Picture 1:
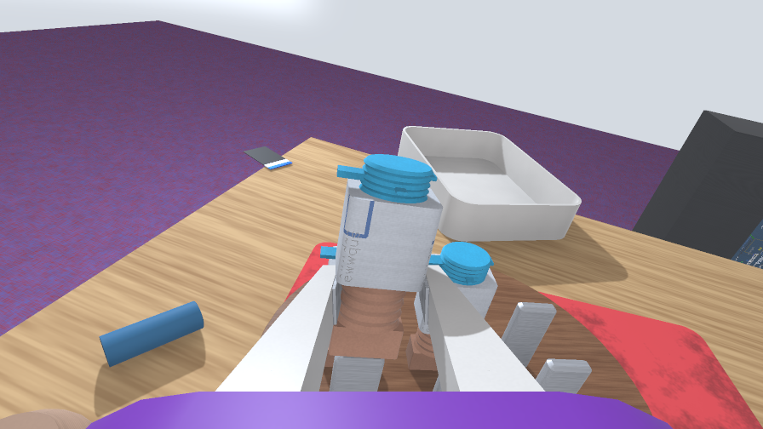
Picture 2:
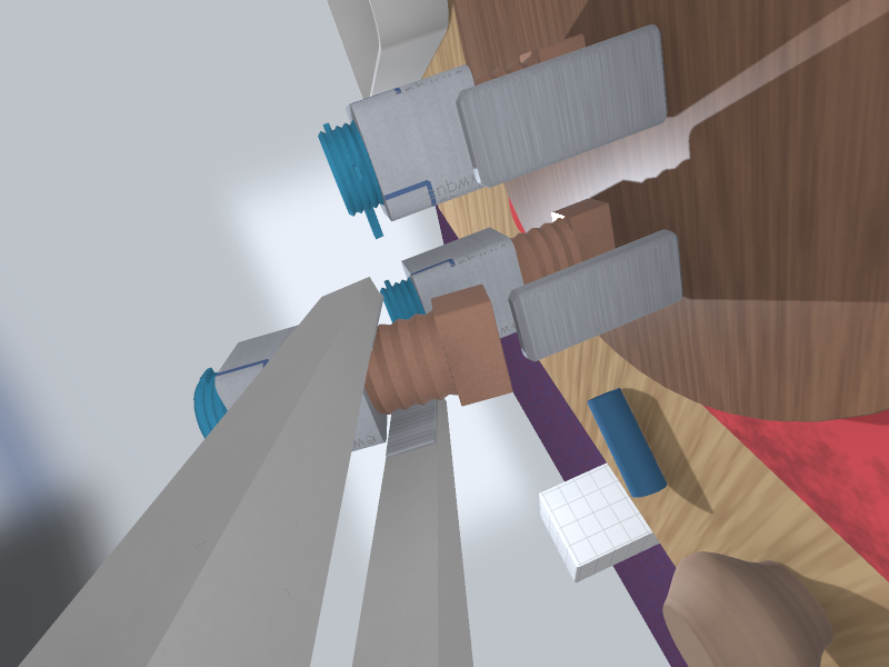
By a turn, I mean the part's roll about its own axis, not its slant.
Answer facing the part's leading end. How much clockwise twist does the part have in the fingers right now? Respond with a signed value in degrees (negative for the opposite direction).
+6
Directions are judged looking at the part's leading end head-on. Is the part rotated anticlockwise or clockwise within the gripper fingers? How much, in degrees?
Clockwise, 6°
